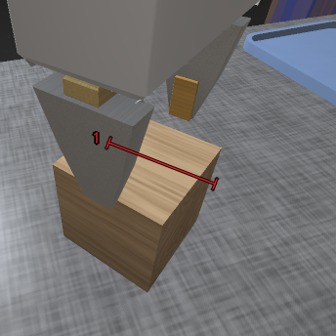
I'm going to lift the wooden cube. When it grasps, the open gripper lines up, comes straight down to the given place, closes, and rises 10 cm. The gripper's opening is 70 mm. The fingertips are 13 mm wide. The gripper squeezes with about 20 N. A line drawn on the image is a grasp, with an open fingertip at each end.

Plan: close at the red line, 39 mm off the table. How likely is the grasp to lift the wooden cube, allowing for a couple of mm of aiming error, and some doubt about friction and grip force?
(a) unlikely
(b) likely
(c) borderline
b
